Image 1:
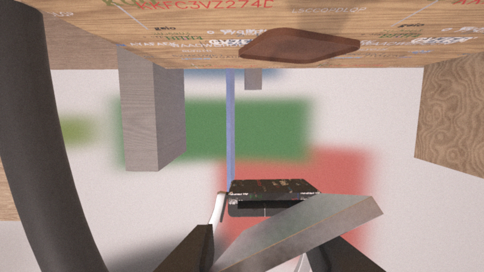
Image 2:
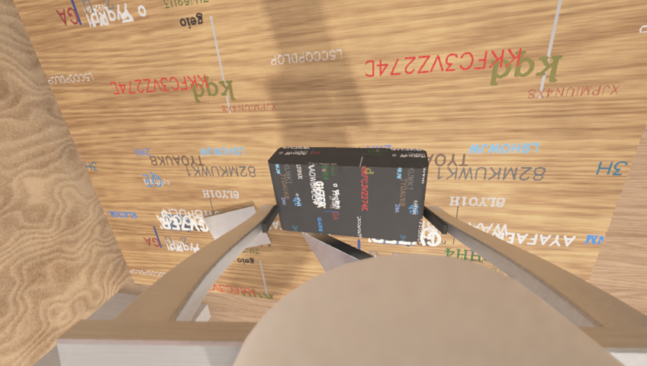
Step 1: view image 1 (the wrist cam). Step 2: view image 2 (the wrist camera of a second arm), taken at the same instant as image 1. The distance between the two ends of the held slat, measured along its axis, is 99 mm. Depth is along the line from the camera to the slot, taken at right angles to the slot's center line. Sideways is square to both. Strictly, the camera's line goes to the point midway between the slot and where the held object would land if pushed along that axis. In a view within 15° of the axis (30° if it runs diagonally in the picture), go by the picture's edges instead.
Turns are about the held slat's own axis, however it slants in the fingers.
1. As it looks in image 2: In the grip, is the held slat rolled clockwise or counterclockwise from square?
clockwise
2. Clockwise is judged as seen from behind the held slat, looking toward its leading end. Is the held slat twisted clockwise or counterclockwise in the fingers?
counterclockwise
